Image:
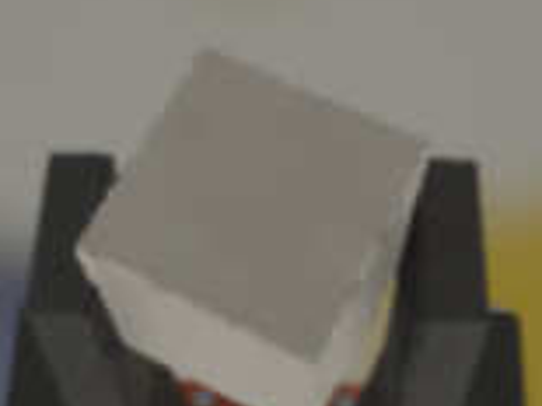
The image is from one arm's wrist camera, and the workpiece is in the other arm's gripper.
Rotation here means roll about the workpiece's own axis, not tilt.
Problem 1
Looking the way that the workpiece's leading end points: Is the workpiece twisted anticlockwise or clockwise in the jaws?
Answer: anticlockwise
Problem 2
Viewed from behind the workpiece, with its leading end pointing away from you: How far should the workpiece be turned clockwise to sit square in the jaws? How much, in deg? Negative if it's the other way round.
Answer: 26
